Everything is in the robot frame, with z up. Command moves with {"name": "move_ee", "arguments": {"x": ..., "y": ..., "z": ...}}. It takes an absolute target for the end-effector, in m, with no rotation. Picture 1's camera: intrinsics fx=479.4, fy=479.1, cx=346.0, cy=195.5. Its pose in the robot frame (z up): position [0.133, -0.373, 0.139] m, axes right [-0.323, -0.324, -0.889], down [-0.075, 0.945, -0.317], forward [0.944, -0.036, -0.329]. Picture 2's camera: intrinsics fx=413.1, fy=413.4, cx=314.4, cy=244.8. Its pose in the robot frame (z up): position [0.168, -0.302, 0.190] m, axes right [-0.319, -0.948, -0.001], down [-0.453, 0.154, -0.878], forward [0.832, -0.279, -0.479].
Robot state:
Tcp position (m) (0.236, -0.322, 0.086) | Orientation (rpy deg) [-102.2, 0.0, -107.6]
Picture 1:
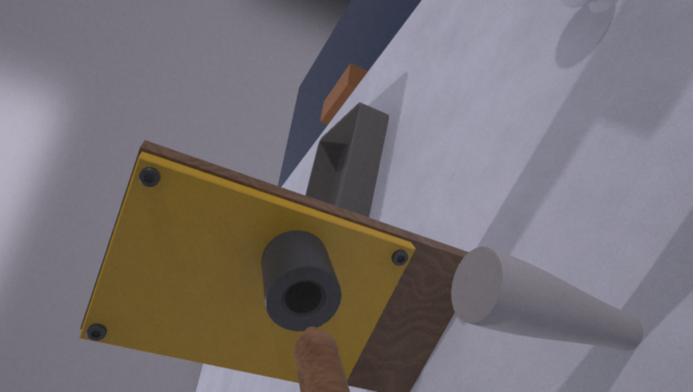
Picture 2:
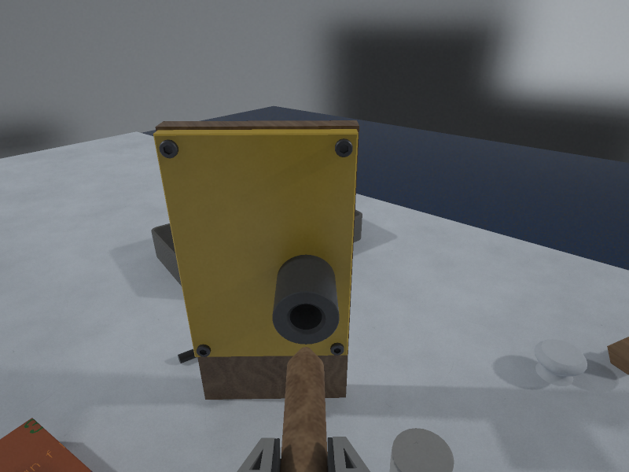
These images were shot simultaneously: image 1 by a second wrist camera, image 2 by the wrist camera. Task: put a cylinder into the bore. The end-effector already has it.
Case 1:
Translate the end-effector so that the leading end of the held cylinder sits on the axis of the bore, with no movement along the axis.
{"name": "move_ee", "arguments": {"x": 0.236, "y": -0.322, "z": 0.086}}
